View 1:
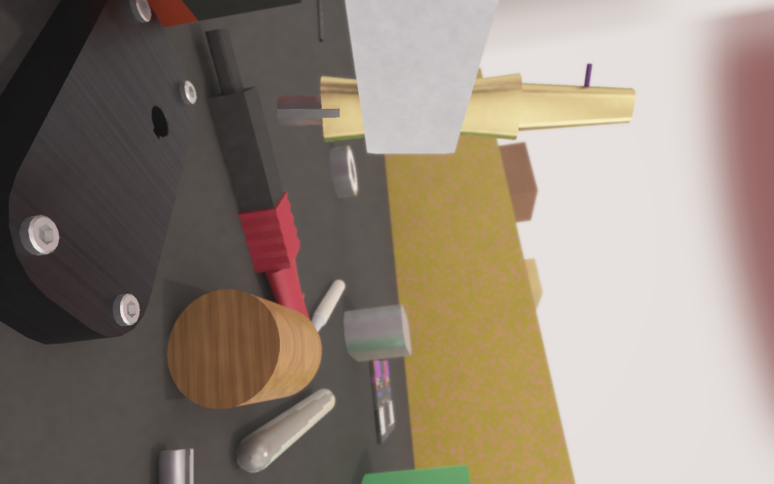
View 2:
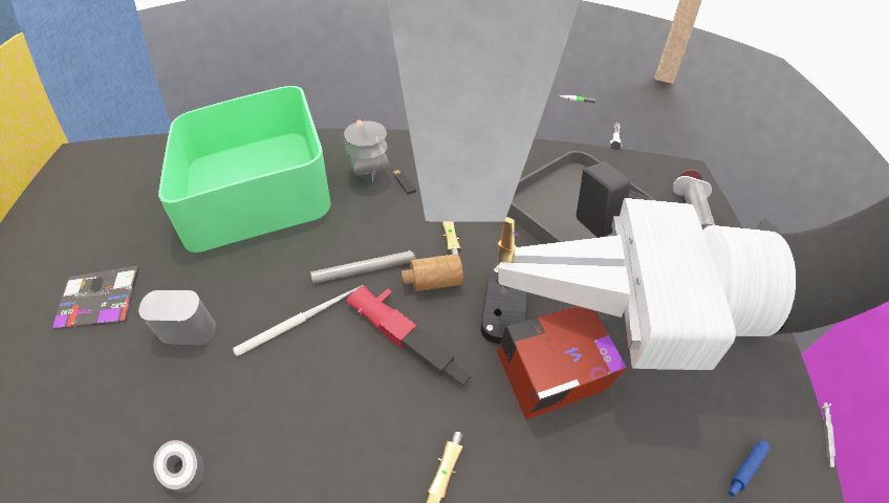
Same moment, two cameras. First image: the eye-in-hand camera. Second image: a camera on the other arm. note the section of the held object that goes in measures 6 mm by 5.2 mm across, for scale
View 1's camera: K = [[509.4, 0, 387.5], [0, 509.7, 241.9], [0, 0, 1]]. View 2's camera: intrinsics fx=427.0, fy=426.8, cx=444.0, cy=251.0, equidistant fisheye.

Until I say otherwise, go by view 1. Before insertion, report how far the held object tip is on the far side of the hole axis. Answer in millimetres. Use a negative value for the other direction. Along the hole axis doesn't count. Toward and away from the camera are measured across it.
-1.8

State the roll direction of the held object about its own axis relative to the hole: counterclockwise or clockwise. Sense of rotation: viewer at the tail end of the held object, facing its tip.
clockwise

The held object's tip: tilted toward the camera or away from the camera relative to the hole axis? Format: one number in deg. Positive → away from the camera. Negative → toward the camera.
-0.7
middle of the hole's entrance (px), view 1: [160, 121]
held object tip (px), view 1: [280, 110]
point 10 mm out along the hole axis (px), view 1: [213, 112]
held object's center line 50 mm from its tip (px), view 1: [568, 106]
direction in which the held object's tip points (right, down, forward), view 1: [-1.00, 0.01, 0.03]
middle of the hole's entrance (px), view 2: [497, 312]
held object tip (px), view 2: [503, 291]
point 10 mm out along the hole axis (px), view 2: [500, 304]
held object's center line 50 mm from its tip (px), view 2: [508, 234]
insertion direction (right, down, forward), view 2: [-0.06, 0.65, 0.76]
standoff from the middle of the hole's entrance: 22.6 mm
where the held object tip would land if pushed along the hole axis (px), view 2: [498, 310]
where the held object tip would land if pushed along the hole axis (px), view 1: [158, 130]
